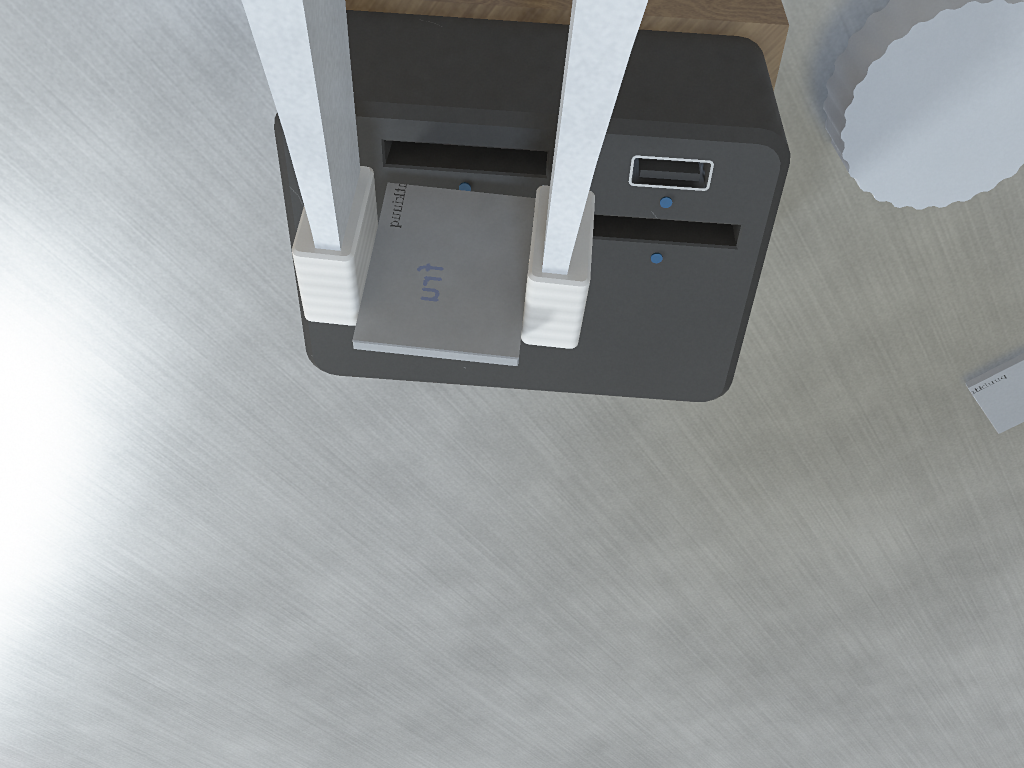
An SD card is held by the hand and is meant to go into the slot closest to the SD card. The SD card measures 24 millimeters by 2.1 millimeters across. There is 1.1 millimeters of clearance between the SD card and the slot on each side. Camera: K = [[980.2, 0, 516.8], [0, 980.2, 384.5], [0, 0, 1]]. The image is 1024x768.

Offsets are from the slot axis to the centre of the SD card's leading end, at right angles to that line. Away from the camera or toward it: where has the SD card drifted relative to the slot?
Away from it
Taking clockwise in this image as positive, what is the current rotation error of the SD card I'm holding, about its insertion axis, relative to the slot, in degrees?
+2°
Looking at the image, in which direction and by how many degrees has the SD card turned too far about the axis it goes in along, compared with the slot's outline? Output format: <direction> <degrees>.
clockwise 2
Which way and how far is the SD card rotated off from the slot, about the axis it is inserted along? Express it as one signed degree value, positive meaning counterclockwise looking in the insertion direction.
-2°
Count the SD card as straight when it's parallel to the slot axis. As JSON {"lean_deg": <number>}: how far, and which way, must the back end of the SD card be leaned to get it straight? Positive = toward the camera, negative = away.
{"lean_deg": 13}
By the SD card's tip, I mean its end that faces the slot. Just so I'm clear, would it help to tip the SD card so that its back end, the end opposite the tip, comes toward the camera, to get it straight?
Yes
